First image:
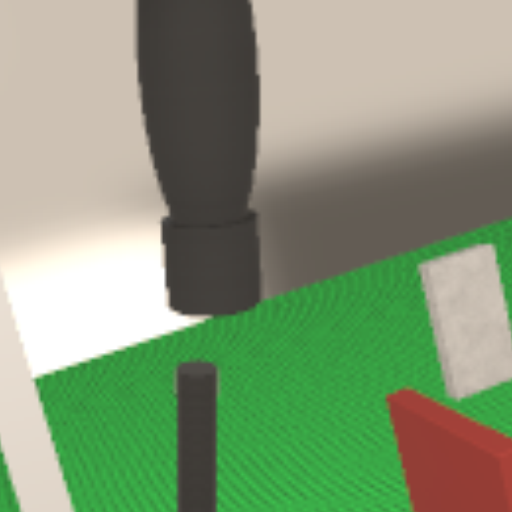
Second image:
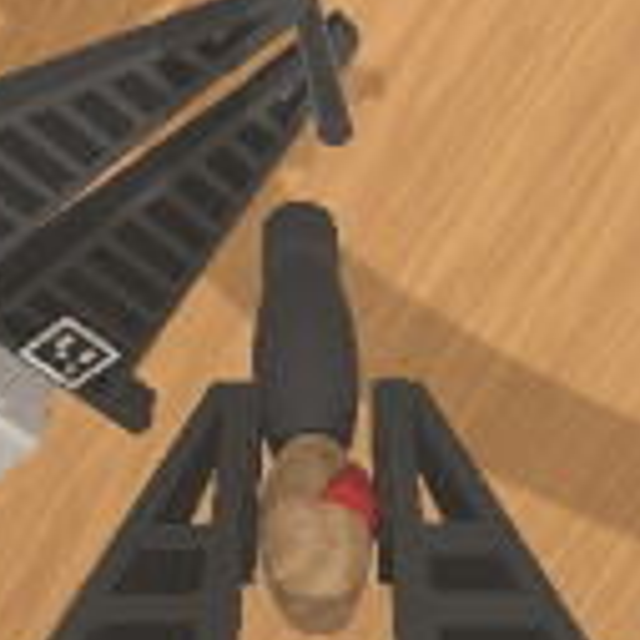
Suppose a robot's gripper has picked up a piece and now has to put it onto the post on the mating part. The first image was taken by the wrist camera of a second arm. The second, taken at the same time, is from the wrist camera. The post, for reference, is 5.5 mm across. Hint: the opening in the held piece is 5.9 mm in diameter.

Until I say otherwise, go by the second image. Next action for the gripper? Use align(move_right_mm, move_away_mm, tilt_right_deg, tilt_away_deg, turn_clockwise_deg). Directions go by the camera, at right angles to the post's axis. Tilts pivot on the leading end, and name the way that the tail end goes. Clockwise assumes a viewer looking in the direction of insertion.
align(8.1, -7.8, 3, 3, 0)
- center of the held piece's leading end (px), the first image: (215, 302)
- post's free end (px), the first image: (196, 367)
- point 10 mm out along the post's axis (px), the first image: (196, 294)
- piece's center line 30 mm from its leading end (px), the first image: (196, 40)
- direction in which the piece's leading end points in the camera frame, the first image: [0.07, 0.97, 0.23]
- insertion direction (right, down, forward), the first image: [0.00, 0.98, 0.21]
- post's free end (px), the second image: (335, 131)
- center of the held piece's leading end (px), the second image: (299, 231)
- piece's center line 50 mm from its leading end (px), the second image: (313, 506)
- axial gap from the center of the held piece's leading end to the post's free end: 12.2 mm
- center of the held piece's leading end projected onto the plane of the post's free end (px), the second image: (291, 183)
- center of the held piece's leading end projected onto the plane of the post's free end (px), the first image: (214, 401)
